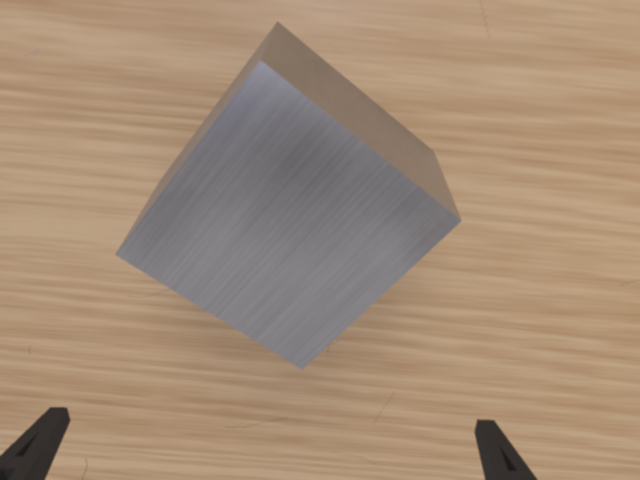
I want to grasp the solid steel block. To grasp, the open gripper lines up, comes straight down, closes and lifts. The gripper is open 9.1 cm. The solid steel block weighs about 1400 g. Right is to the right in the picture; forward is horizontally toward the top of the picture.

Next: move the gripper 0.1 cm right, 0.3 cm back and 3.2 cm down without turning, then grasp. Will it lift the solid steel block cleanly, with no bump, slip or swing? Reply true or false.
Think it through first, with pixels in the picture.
Open fingertips: (119, 331) and (451, 341)
Their height above the table: 5.0 cm
Way in: clear.
Between the pads: nothing. They close 0.3 cm short of it.
Answer: false
